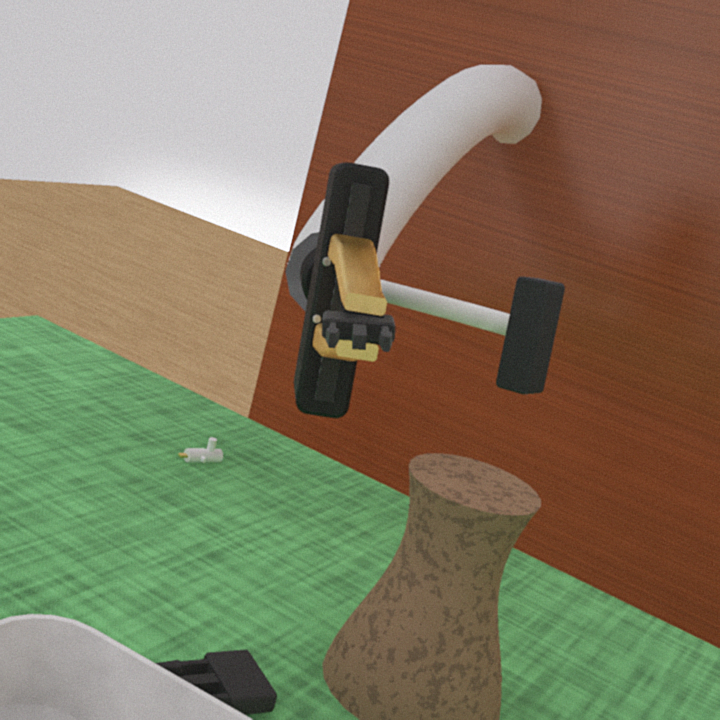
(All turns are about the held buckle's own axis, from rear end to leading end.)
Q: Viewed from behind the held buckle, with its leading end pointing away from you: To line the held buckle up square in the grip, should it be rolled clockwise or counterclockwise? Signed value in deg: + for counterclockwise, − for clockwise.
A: 6
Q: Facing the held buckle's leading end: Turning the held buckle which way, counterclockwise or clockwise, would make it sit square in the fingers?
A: clockwise
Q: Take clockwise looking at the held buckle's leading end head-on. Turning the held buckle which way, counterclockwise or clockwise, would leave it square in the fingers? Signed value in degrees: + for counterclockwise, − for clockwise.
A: -6
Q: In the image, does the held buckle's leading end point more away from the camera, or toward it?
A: toward
